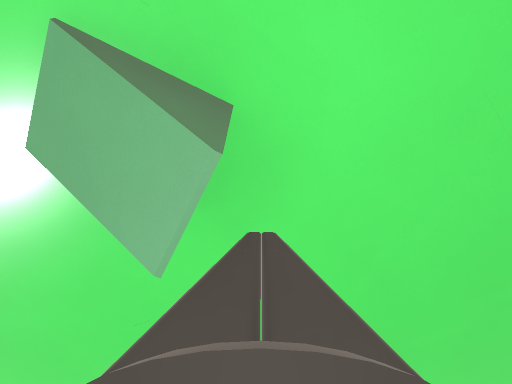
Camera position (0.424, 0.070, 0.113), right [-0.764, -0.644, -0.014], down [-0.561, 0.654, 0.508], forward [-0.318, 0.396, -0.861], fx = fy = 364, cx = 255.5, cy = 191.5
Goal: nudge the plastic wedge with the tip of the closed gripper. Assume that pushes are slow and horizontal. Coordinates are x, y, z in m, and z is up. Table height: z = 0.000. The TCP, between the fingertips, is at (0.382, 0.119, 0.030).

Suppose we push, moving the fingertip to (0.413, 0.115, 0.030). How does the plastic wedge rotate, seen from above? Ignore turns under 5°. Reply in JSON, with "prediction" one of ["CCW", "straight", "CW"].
{"prediction": "CCW"}
